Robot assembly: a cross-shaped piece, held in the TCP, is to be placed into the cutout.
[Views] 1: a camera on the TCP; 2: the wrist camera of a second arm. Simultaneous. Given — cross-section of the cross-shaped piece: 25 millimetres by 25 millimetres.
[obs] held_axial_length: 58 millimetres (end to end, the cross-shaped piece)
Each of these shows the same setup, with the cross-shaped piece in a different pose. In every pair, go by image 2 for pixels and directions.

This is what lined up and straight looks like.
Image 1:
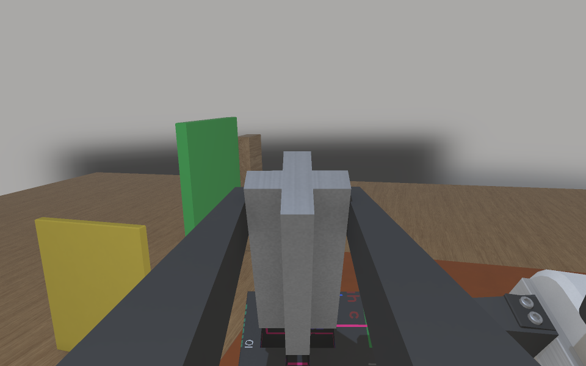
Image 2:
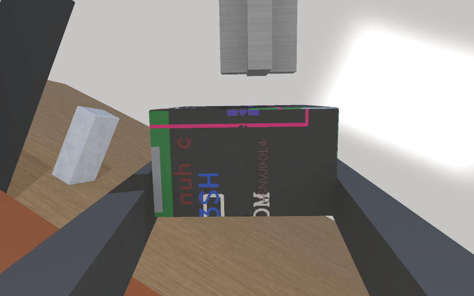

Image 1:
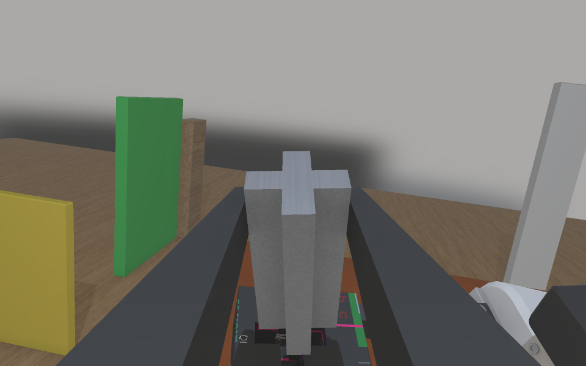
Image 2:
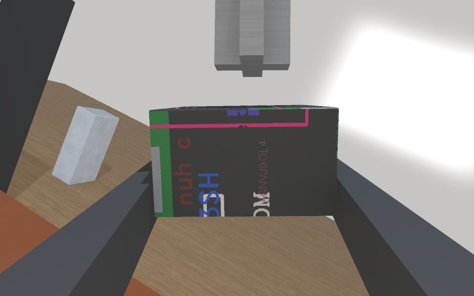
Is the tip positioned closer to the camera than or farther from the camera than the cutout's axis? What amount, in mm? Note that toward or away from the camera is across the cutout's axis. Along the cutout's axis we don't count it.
Farther, 0.1 mm
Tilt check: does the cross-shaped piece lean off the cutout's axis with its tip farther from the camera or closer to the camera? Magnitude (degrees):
Closer, 10.6°
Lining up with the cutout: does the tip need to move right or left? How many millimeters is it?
Right, 2.0 mm
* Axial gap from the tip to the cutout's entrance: 13.2 mm

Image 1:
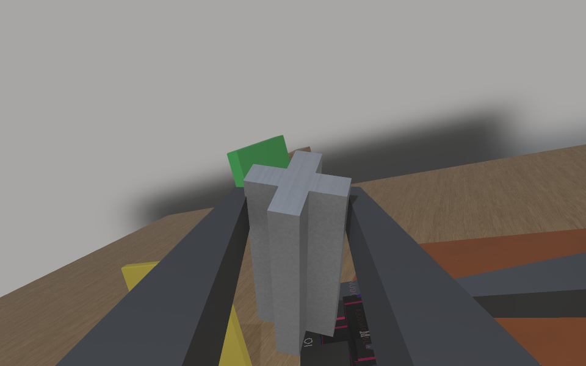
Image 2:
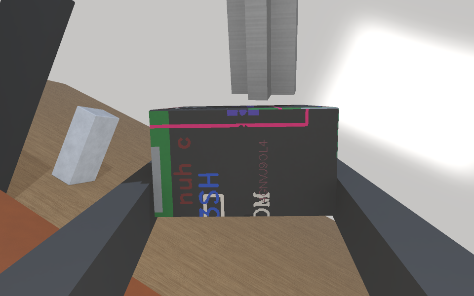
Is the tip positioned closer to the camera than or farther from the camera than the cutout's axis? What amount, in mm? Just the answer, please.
Farther, 19.1 mm
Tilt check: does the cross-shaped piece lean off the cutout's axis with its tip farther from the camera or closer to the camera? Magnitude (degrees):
Farther, 14.8°
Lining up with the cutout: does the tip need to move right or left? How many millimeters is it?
Left, 2.1 mm
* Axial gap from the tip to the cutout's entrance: 5.2 mm

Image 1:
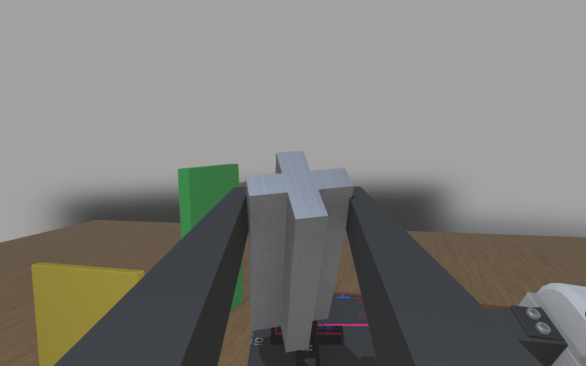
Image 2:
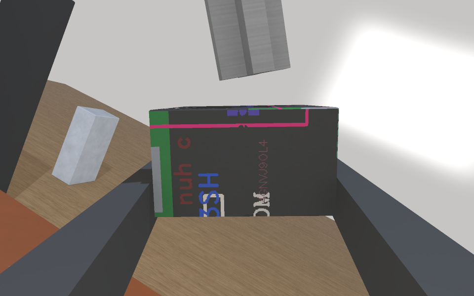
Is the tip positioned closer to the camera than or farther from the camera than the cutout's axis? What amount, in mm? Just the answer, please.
Farther, 6.0 mm
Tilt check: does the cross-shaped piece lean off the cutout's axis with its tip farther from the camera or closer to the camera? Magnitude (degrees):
Farther, 3.7°
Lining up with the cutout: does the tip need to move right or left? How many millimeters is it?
Right, 1.2 mm
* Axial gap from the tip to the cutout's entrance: 11.4 mm

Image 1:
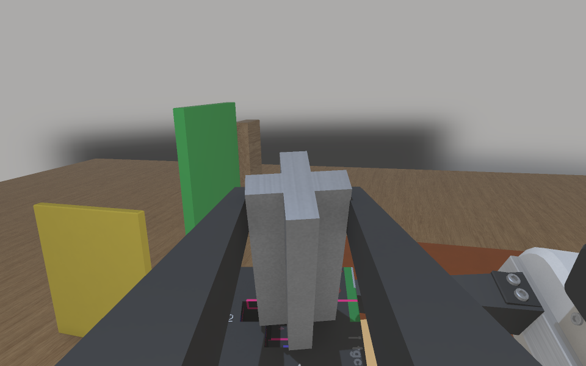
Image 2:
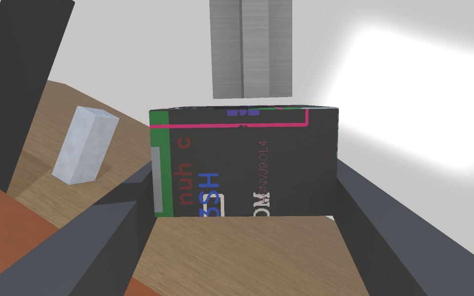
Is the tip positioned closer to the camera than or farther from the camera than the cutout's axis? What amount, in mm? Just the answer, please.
Closer, 6.5 mm
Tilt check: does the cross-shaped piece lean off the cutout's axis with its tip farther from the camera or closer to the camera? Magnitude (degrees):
Farther, 0.3°
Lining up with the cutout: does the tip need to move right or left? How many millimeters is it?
Right, 2.1 mm
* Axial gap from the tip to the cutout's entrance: 2.8 mm
